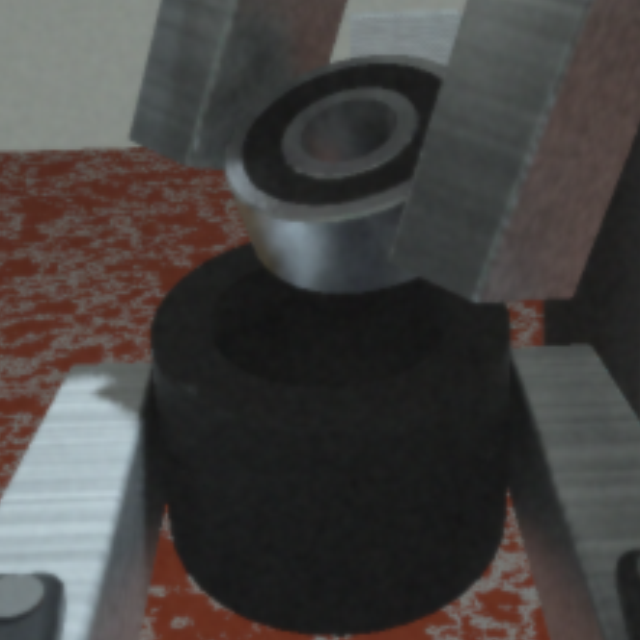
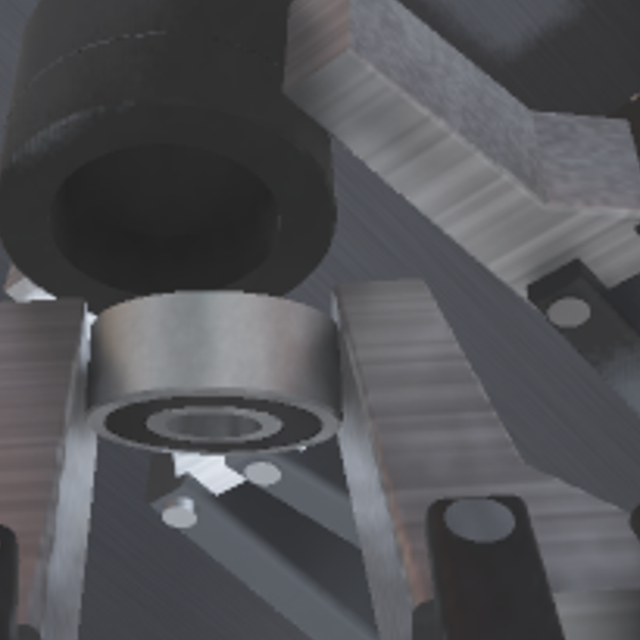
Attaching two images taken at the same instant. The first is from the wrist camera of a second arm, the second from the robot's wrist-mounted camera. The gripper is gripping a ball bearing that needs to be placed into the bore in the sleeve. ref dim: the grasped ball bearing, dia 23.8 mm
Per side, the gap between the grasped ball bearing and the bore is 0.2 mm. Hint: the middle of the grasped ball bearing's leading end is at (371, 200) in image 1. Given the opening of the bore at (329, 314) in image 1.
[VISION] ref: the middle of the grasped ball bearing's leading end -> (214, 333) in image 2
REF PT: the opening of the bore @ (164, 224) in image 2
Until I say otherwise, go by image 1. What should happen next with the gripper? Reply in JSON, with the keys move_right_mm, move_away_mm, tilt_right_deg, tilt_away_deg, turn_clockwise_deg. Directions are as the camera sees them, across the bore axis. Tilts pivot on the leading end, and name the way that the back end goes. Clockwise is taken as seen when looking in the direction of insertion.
{"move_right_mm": -4.4, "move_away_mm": 2.9, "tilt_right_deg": 13, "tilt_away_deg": 12, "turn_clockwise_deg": 0}
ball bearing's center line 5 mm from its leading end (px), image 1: (358, 160)
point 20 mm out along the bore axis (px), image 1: (322, 134)
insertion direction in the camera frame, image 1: [0.04, 0.93, 0.37]
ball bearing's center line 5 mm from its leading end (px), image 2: (214, 386)
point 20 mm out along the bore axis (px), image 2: (158, 391)
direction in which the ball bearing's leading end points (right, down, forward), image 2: [0.02, -0.85, 0.53]
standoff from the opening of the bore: 14.4 mm
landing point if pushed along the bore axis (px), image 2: (214, 218)
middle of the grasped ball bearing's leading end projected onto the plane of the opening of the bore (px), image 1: (374, 329)

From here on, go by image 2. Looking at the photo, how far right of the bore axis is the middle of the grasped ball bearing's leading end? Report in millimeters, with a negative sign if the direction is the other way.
5.2

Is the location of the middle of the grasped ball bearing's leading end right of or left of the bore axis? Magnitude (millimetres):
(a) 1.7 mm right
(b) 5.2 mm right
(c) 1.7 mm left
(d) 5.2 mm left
b
